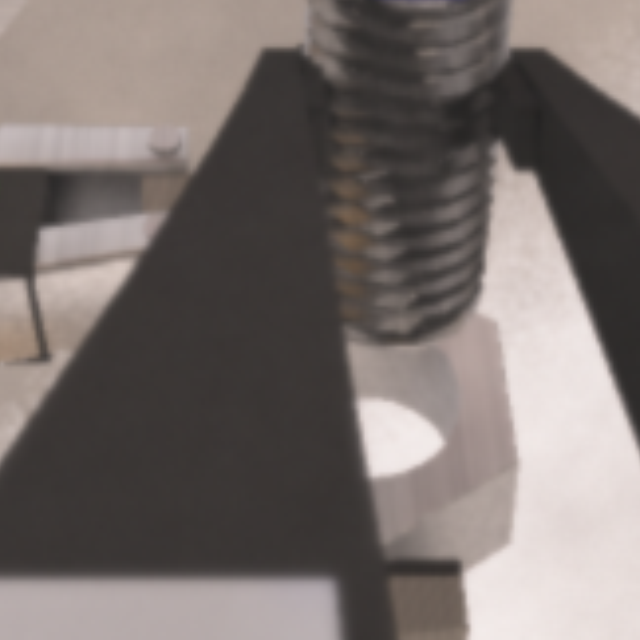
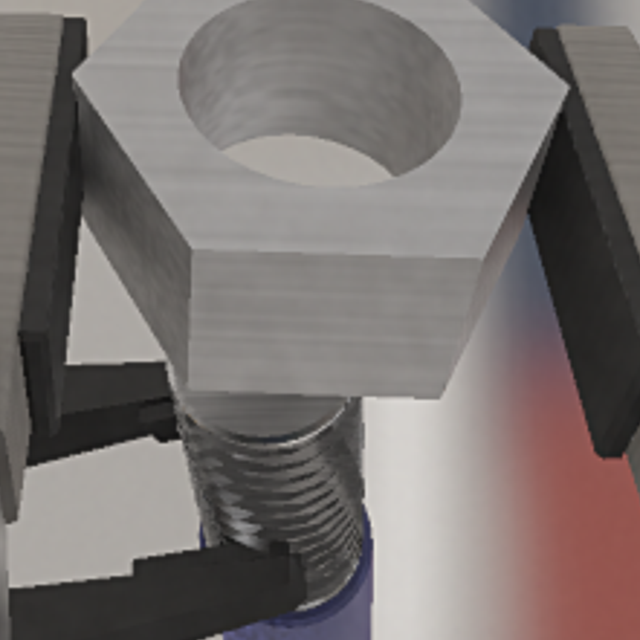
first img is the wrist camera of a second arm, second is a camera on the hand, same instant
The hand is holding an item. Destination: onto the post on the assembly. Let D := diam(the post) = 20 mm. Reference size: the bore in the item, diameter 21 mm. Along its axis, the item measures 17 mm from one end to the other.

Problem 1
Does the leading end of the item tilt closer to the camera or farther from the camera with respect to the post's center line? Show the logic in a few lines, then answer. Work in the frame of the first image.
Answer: Leading end at [368, 392]
10 mm back along its center line: [368, 442]
If it were straight, that would be at [365, 451]
The difference has a component of 9.3 px farther from the camera
At about 6.93 px/mm, that's 9.3 / 6.93 = 1.3 mm
Its back end leans asin(1.3 / 10) = 7° that way, so its leading end points closer to the camera
Final answer: closer

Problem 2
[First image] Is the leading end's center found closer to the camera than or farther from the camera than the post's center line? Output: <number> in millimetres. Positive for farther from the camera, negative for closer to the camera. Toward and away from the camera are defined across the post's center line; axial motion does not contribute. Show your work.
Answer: The first image: leading end at [368, 392], post at [390, 283]
The second image: leading end at [298, 225], post at [261, 349]
Let g be the gap along the axis, d the offset away from the first image's camera, and s the offset to the right in the first image
s ≈ -1.6 mm
In the first image it looks 12.2 mm out along the axis: 0.71 g - 0.71 d = 12.2
In the second image it looks 4.4 mm across the axis (right is positive): 1.0 d - 0.05 s = 4.4
Solving: g = 21.5 mm, d = 4.3 mm
Final answer: 4.3

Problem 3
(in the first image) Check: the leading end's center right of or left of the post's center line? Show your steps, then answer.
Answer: Leading end at [368, 392], post at [390, 283]
Gap along the axis ≈ 21.6 mm
Pushed straight on, it lands at [376, 253]
Its miss has a component of 15.2 px left
Scale that way ≈ 9.36 px/mm
Offset = 15.2 / 9.36 = 1.6 mm
Final answer: left
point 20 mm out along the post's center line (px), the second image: [246, 228]
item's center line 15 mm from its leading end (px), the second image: [315, 99]
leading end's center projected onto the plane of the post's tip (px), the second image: [308, 357]
